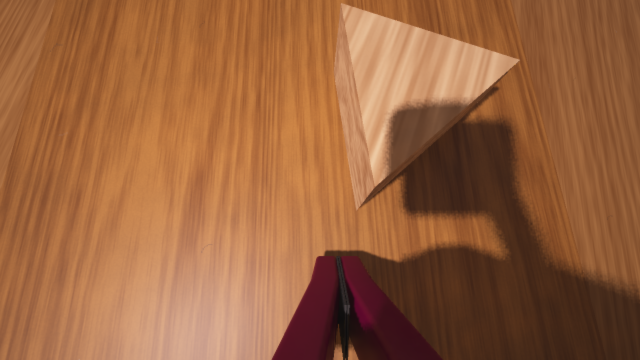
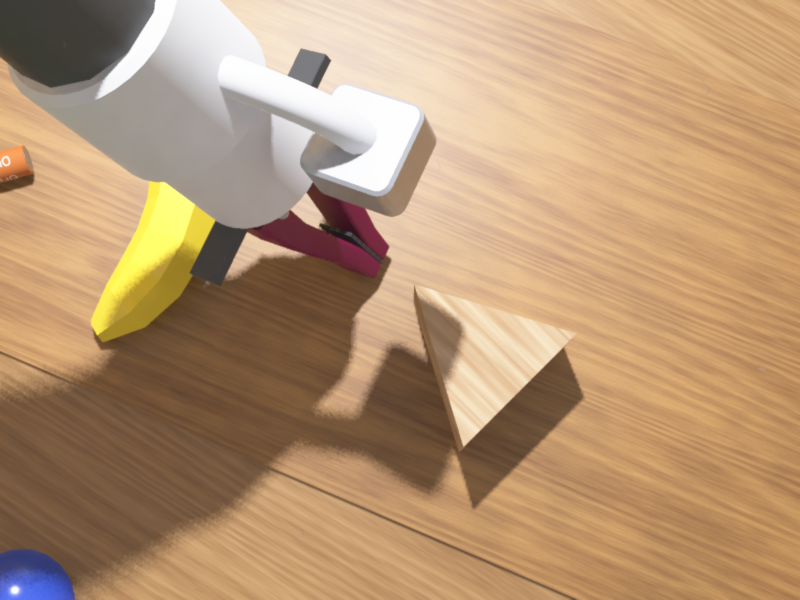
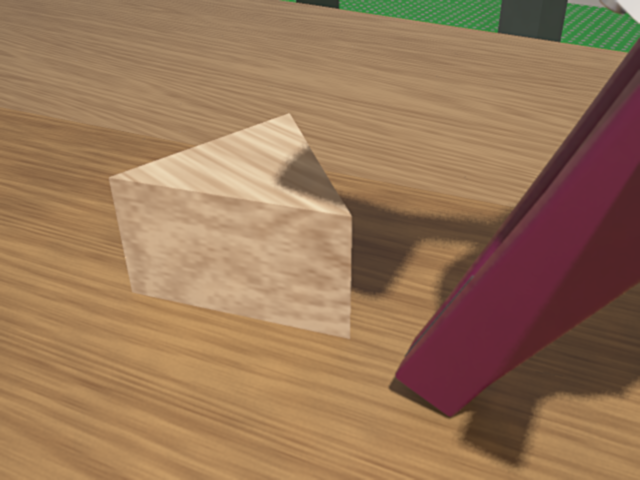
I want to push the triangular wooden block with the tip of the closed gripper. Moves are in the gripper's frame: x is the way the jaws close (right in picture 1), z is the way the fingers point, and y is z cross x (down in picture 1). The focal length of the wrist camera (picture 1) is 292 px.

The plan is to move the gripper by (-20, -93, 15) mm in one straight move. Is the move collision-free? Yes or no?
Yes

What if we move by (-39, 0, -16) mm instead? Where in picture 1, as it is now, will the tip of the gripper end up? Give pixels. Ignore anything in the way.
(233, 299)
